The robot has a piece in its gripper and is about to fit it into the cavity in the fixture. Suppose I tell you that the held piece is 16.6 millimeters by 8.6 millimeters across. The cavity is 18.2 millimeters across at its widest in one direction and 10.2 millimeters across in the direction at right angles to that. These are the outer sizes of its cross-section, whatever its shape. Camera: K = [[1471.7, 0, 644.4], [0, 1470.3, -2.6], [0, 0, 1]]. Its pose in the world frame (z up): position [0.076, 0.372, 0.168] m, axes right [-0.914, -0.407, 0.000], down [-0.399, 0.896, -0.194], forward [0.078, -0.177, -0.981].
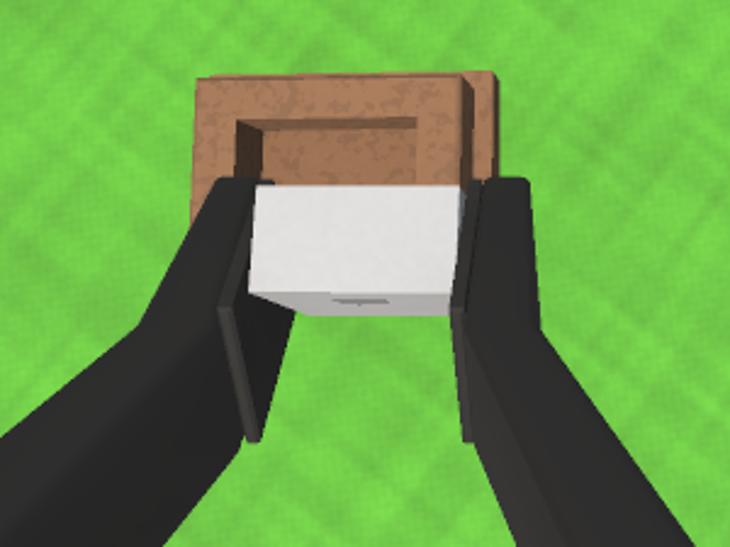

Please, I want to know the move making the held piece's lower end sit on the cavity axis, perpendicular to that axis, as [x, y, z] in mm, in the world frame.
[11.5, -5.9, 0.0]

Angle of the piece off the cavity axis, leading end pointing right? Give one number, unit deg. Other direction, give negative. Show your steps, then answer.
Leading end at (399, 271)
20 mm back along its center line: (364, 245)
If it were straight, that would be at (361, 268)
The difference has a component of 2.7 px right
At about 11.88 px/mm, that's 2.7 / 11.88 = 0.2 mm
Its rear end leans asin(0.2 / 20) = 1° that way, so its leading end points left
=> -1

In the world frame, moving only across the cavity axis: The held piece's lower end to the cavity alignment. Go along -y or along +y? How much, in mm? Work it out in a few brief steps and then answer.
Move right ≈ -8.1 mm, along [-0.91, -0.41, 0.00]
Move toward the bottom of the picture ≈ -10.1 mm, along [-0.41, 0.91, 0.00]
y: -8.1 × -0.41 + -10.1 × 0.91 = -5.9 mm
=> -y, 5.9 mm

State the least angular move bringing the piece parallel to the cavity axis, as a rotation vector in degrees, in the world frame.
[-5, -2, 0]

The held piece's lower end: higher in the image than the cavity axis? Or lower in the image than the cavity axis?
lower

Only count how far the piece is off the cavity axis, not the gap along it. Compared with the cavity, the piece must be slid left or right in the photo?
Left

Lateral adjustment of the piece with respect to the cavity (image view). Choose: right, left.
Left

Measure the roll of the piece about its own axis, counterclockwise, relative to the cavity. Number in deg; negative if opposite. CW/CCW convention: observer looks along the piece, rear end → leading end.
-1

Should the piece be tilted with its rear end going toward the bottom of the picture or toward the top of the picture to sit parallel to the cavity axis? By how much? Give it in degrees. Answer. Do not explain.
down, 6°

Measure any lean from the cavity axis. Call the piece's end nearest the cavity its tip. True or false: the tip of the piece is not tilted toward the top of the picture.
True
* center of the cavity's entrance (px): (325, 168)
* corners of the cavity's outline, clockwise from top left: (235, 119), (417, 116), (415, 219), (231, 221)
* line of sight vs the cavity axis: 13°
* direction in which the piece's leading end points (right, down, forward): [-0.01, 0.29, 0.96]
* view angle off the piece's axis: 11°
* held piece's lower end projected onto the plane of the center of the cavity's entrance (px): (403, 271)
